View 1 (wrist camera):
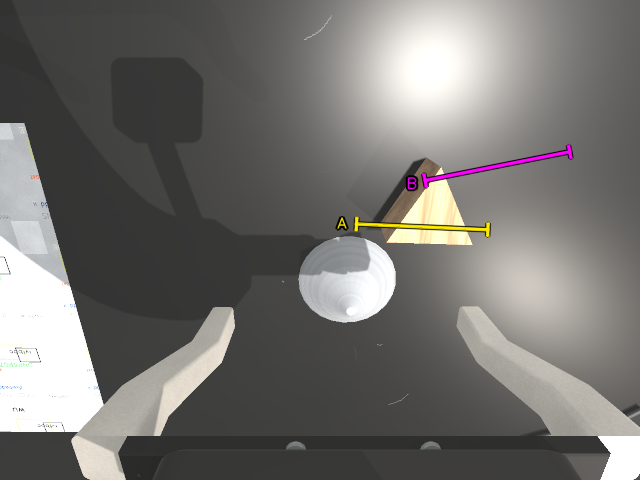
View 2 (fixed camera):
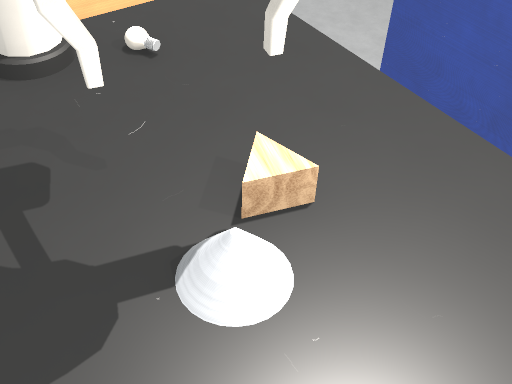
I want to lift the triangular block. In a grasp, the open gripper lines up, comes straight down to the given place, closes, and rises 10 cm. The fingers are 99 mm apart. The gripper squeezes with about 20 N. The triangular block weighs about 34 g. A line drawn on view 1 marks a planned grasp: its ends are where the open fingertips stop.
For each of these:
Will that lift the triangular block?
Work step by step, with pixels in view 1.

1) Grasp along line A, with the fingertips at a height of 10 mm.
Open fingertips: [356, 223] and [487, 229]
Way in: clear.
The fingers overlap it by 26 mm from their tips.
Width at the pads: 58 mm
Once gripped, the pads press on it head-on.
Weight: about 34 g
Center of mass: [426, 211], 16 mm horizontally from the middle of where it's gripped
The pads can hold that.
Answer: Yes
